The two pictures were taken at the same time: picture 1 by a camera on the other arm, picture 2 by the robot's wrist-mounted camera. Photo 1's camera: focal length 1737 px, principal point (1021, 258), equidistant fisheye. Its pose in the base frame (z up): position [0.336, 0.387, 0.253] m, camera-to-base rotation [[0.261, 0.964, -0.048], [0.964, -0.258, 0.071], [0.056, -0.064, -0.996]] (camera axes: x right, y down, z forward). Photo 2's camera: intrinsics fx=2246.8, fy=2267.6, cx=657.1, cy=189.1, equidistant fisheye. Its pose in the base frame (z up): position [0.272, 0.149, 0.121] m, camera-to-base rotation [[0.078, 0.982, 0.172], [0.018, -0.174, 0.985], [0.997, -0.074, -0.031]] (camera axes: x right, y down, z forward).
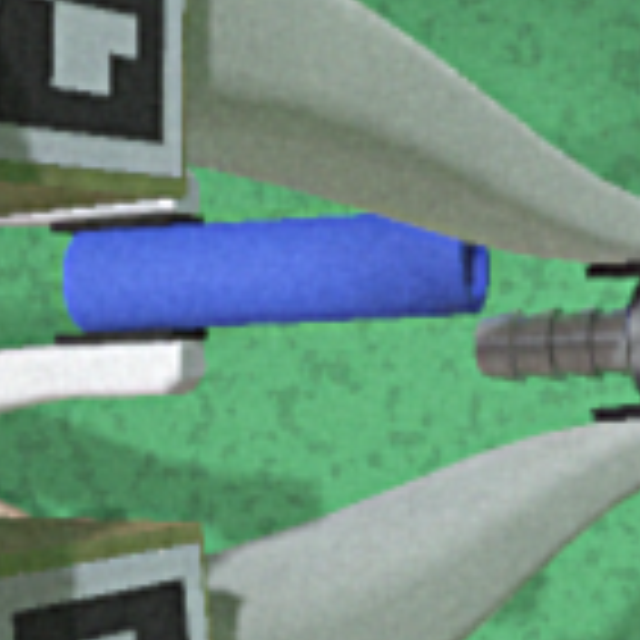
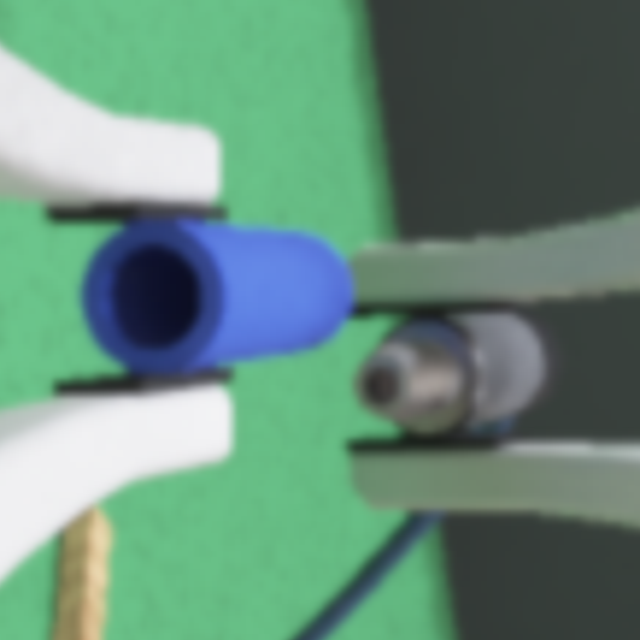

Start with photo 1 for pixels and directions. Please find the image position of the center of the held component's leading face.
(476, 261)
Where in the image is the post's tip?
(484, 347)
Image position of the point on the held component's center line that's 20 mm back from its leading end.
(295, 270)
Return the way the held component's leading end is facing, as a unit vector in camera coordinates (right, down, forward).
[1.00, -0.05, 0.03]
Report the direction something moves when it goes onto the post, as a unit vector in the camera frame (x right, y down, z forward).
[1.00, -0.05, -0.06]
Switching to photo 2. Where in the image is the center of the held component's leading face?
(293, 292)
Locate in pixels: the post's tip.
(381, 385)
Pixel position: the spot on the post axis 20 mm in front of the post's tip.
(316, 398)
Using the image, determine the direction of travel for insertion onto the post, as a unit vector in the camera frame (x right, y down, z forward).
[0.15, 0.03, 0.99]
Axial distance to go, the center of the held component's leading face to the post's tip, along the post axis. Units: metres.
0.0032 m
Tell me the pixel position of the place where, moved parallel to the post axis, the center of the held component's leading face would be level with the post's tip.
(304, 291)
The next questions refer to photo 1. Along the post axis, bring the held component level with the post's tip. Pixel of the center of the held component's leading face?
(505, 259)
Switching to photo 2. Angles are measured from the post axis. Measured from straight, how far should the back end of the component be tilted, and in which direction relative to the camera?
5°, away from the camera
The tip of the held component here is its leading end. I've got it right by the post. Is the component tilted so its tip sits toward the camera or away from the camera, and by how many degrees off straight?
Tip away from the camera, 5°
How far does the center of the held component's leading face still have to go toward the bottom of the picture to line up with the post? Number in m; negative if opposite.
0.0092
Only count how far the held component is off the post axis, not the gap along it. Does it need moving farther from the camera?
No.
